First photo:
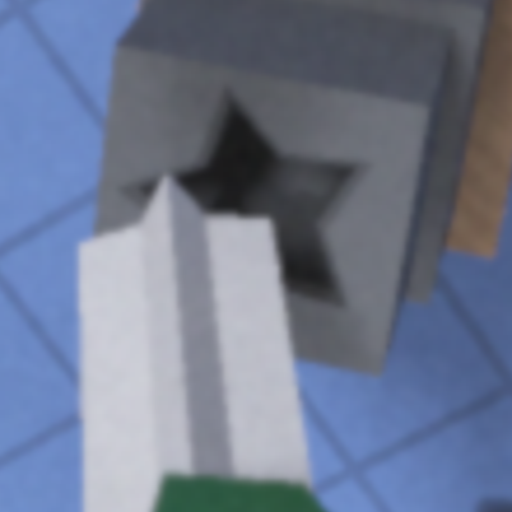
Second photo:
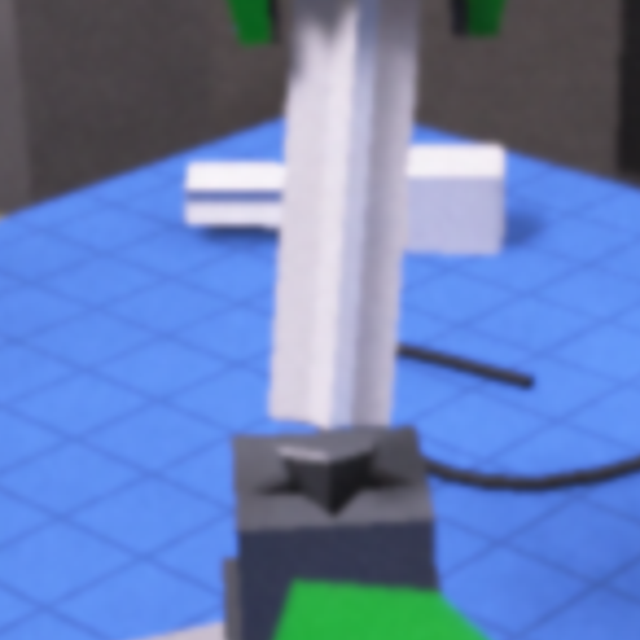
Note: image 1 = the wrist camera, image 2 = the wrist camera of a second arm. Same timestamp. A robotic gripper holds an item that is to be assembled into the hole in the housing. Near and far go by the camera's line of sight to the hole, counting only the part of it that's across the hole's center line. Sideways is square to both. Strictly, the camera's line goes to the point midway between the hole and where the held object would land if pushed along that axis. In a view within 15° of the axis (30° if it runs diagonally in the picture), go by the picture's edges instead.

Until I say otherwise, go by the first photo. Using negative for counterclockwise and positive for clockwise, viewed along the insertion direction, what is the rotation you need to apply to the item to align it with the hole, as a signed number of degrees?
-5°
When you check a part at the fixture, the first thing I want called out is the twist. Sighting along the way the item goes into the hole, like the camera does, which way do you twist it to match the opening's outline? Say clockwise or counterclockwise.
counterclockwise
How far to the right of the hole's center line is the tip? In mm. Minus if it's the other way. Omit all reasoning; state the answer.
-3
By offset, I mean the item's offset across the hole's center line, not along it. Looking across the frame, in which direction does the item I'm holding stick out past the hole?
To the left.
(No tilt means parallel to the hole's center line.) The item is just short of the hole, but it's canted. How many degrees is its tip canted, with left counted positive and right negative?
+17°
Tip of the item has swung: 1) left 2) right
1
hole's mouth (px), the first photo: (250, 215)
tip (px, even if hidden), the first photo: (178, 252)
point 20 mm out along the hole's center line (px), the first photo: (194, 333)
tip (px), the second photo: (329, 423)
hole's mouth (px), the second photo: (329, 475)
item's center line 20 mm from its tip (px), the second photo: (341, 244)
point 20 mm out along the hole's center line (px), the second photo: (324, 316)
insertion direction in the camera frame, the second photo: [0.00, 0.88, 0.47]
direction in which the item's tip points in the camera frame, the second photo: [-0.08, 0.98, 0.20]
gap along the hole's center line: 9 mm
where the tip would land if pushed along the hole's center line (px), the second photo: (332, 490)
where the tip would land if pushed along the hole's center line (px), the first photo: (203, 205)
